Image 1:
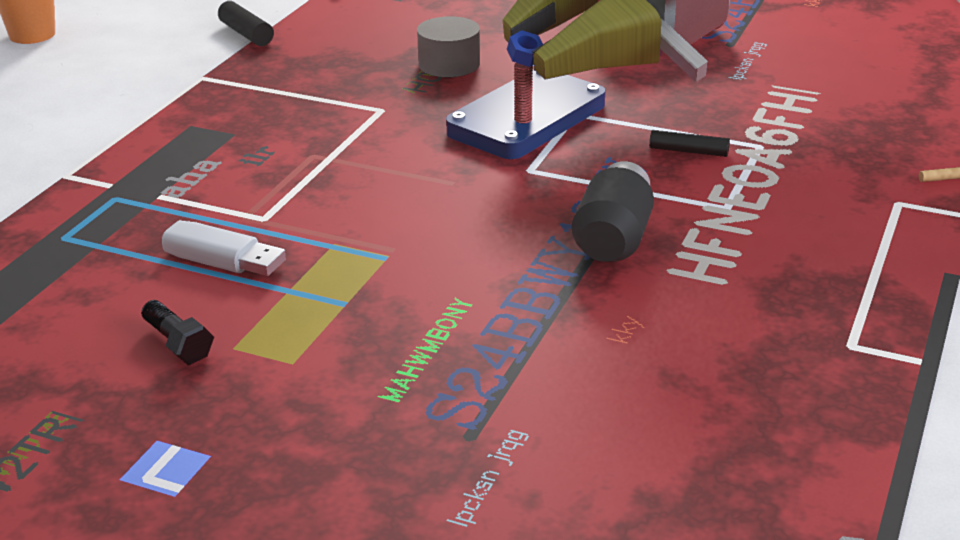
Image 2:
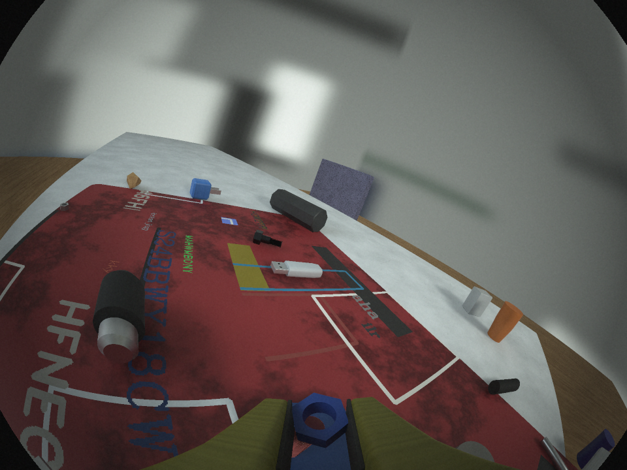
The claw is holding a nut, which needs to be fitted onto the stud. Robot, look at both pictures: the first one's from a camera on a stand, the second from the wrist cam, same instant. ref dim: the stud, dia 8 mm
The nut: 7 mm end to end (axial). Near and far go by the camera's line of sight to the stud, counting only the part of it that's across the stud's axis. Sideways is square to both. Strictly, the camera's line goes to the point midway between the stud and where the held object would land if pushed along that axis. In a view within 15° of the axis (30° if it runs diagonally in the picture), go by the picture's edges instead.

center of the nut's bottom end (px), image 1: [523, 55]
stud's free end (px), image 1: [523, 64]
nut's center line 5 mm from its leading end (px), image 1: [526, 45]
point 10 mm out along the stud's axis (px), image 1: [523, 41]
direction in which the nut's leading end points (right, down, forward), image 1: [-0.21, 0.65, 0.73]
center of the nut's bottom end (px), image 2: [319, 425]
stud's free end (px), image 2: [312, 426]
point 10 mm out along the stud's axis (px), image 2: [325, 413]
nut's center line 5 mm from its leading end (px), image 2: [319, 418]
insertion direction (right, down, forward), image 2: [-0.34, 0.89, 0.30]
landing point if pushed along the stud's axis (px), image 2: [315, 429]
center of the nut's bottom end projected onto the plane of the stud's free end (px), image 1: [523, 63]
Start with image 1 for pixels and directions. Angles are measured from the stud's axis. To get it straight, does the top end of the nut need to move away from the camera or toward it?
Away
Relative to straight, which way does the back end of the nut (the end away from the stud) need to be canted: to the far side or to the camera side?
Far side
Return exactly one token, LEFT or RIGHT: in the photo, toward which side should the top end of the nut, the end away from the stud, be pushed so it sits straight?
LEFT
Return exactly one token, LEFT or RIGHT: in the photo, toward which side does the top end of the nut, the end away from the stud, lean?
RIGHT
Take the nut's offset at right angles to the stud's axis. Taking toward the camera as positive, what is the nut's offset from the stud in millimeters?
-1.2 mm
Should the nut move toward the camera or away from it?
toward
